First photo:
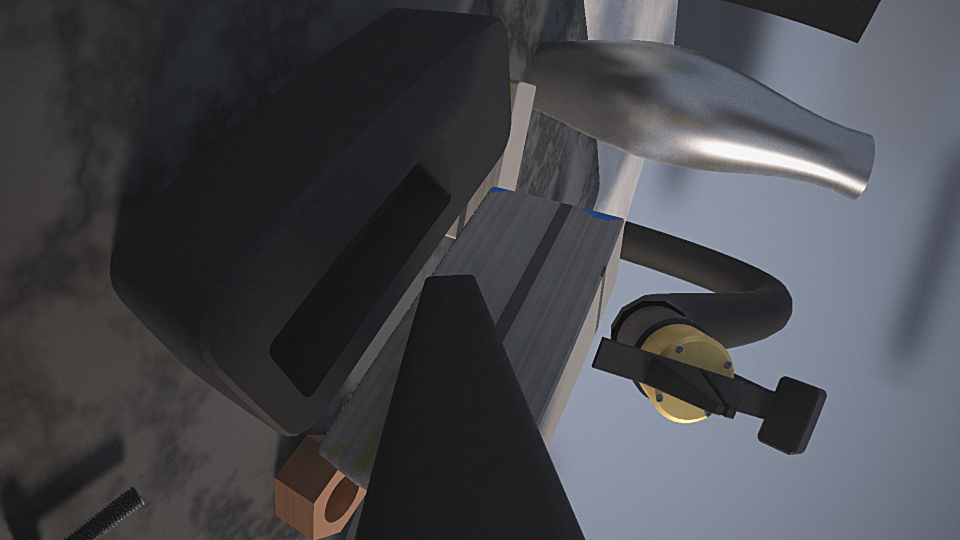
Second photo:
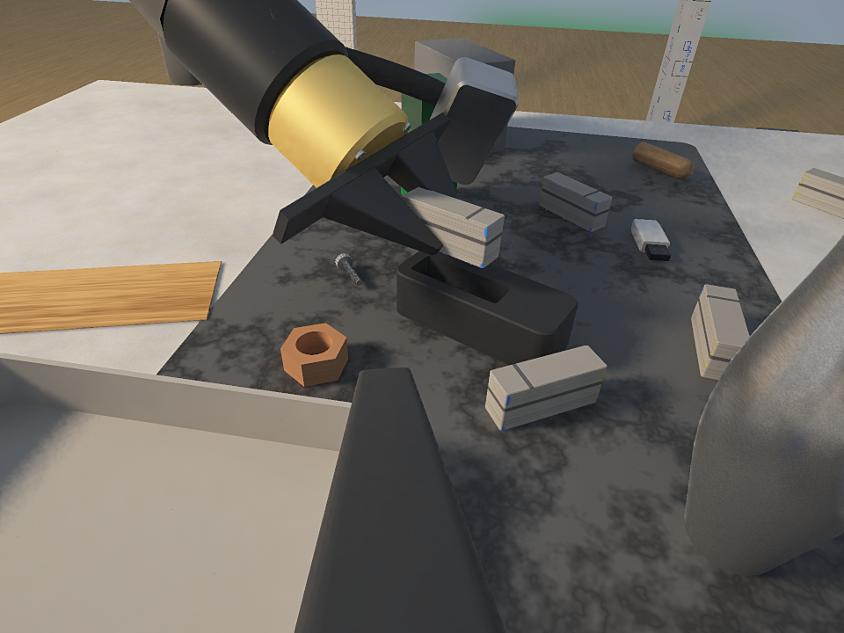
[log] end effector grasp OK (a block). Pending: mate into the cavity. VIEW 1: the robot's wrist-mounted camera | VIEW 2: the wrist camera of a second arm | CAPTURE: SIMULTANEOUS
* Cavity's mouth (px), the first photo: (377, 258)
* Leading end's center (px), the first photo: (427, 326)
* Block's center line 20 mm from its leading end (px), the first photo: (558, 373)
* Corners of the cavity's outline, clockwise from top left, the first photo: (443, 133), (452, 198), (308, 401), (265, 350)
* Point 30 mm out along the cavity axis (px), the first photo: (548, 319)
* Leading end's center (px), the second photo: (448, 246)
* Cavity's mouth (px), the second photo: (459, 278)
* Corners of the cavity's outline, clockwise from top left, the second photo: (409, 268), (428, 255), (512, 288), (495, 304)
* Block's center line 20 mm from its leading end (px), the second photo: (451, 208)
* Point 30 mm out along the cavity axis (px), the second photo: (464, 223)
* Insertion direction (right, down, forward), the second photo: [-0.03, 0.79, 0.61]
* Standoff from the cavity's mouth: 14.6 mm
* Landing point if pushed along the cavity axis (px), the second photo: (446, 271)
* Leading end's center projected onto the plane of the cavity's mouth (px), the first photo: (347, 293)
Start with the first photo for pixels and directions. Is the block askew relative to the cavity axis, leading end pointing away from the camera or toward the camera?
Away
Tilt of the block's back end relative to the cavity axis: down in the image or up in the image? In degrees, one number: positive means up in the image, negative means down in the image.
1.4
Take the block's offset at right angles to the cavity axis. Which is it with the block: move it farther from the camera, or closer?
Move it farther from the camera, 4.6 mm.
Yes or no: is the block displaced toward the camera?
Yes
